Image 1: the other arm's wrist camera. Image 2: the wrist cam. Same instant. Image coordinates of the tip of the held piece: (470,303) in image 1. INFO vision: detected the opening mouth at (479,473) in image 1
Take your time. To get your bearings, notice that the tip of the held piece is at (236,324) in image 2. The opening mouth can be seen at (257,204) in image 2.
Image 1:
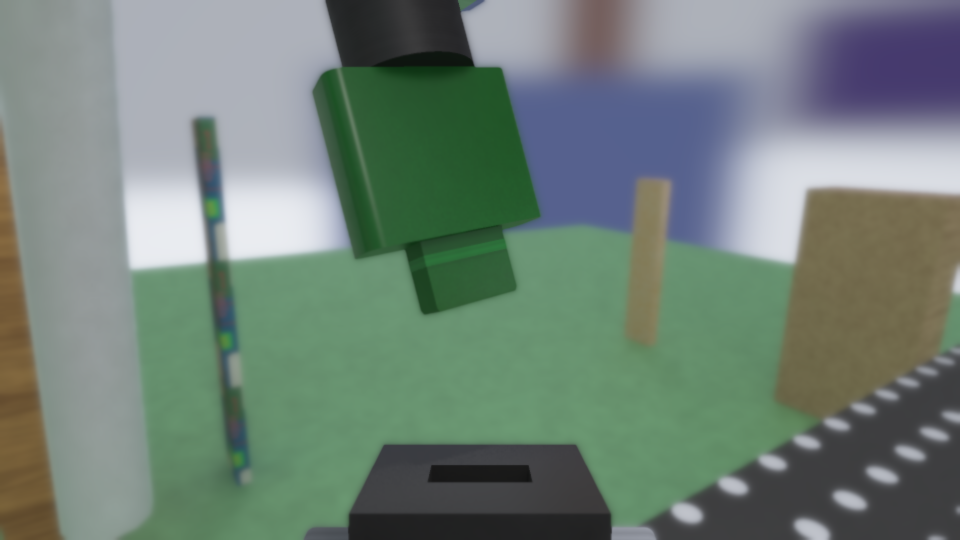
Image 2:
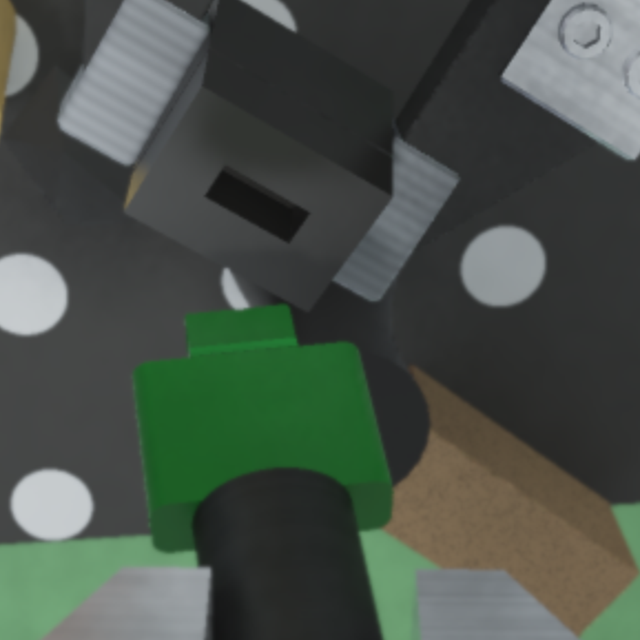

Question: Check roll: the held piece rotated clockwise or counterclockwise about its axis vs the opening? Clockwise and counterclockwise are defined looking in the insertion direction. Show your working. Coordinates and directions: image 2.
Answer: Across its tip, its midline runs from (187,328) to (285,319)
Matched to the opening, that would run from (194,309) to (278,338)
So it's rolled about 32° counterclockwise
Answer: Counterclockwise
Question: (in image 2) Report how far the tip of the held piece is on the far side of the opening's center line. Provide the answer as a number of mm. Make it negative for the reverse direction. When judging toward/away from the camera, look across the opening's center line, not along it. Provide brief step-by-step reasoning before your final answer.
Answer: Image 2: tip at (236,324), opening at (257,204)
Image 1: tip at (470,303), opening at (479,473)
Let g be the gap along the axis, d the offset away from image 2's camera, and s the offset to the right in image 2
s ≈ -0.6 mm
In image 2 it looks 10.9 mm out along the axis: 0.49 g + 0.87 d = 10.9
In image 1 it looks 16.0 mm out along the axis: 0.92 g + 0.35 d - 0.16 s = 16.0
Solving: g = 15.9 mm, d = 3.6 mm
Answer: 3.6
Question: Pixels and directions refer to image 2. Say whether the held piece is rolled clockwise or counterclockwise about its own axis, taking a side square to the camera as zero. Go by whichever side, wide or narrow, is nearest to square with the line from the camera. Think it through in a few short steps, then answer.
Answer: Across its tip, its midline runs from (187,328) to (285,319)
Square to the camera, that would run from (188,332) to (285,315)
So it's rolled about 6° clockwise
Answer: Clockwise
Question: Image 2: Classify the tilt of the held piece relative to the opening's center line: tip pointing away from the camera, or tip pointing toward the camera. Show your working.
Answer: Tip at (236,324)
30 mm back along its center line: (284,581)
If it were straight, that would be at (210,537)
The difference has a component of 42.8 px away from the camera
At about 9.57 px/mm, that's 42.8 / 9.57 = 4.5 mm
Its rear end leans asin(4.5 / 30) = 9° that way, so its tip points toward the camera
Answer: Toward
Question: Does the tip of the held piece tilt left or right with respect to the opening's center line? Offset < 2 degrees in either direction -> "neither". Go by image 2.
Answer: Left
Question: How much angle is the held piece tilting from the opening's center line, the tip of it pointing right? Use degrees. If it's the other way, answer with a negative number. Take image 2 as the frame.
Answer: -12
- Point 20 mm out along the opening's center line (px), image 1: (479,263)
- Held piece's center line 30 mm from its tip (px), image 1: (396,18)
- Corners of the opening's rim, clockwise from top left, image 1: (431,464), (528,464), (532,482), (427,482)
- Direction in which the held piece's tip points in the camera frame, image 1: [0.25, 0.97, -0.02]
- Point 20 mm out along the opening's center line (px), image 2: (244,317)
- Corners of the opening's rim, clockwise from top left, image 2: (225,164), (310,212), (289,243), (203,196)
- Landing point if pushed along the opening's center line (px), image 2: (248,235)
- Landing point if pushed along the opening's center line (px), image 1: (470,459)
